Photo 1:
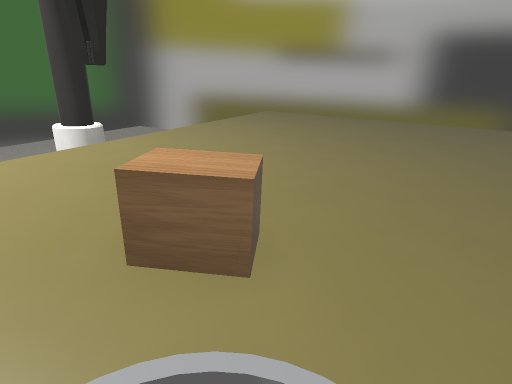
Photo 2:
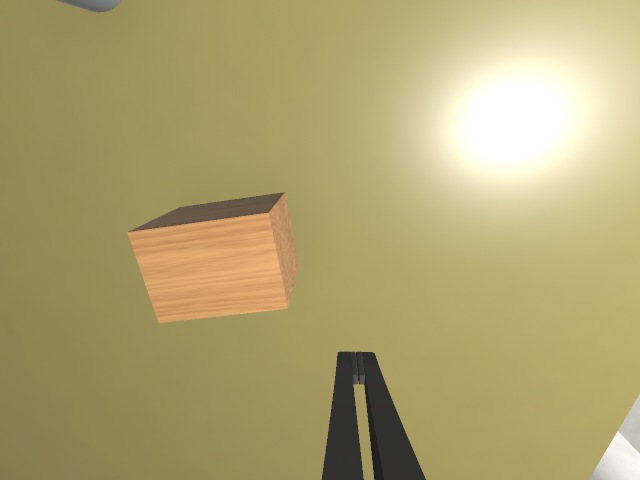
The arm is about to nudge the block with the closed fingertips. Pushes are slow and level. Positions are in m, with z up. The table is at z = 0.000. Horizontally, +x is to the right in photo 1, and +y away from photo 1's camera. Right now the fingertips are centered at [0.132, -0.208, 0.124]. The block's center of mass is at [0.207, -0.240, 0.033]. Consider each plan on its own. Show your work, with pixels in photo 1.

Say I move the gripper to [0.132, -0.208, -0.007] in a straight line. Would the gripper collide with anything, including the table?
Path of the gripper's tip: [94, 65] to [117, 231]
Height above the table: 0.124 m to -0.007 m
After 0.124 m, a finger hits the table at [117, 223].
Answer: Yes

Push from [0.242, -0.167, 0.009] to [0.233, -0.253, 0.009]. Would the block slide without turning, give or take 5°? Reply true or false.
Center of mass: [199, 206]
Path: [249, 200] to [233, 246]
Looking along the push, its line passes 0.027 m left of the center of mass.
Pushing on the left turns it clockwise.
Answer: false

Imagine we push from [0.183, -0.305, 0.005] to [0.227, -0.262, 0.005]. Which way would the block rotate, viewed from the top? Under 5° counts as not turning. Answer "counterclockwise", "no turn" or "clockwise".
Center of mass: [199, 206]
Path: [132, 301] to [223, 258]
Looking along the push, its line passes 0.029 m right of the center of mass.
Pushing on the right turns it counterclockwise.
Answer: counterclockwise

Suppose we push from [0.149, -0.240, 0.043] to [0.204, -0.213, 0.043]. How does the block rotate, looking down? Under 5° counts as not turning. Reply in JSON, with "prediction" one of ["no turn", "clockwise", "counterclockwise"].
Center of mass: [199, 206]
Path: [113, 190] to [200, 180]
Looking along the push, its line passes 0.025 m left of the center of mass.
Pushing on the left turns it clockwise.
Answer: {"prediction": "clockwise"}

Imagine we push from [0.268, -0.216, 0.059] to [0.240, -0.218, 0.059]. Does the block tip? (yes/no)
Center of mass: [199, 206]
Path: [284, 165] to [247, 164]
The push is 0.059 m up, and the edge of the base is 0.048 m past the center of mass.
Tipping takes table friction over about 0.8, and most tables have less.
Answer: no

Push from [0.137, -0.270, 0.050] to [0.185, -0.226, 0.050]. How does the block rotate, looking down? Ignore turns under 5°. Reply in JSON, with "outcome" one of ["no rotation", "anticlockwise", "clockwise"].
Center of mass: [199, 206]
Path: [69, 196] to [171, 177]
Looking along the push, its line passes 0.025 m left of the center of mass.
Pushing on the left turns it clockwise.
Answer: {"outcome": "clockwise"}

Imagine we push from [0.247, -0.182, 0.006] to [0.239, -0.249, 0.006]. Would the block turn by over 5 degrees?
Center of mass: [199, 206]
Path: [253, 209] to [242, 248]
Looking along the push, its line passes 0.033 m left of the center of mass.
Pushing on the left turns it clockwise.
Answer: Yes

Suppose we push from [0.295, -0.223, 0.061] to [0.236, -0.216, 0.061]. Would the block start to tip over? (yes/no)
Center of mass: [199, 206]
Path: [322, 167] to [242, 161]
The push is 0.061 m up, and the edge of the base is 0.046 m past the center of mass.
Tipping takes table friction over about 0.8, and most tables have less.
Answer: no
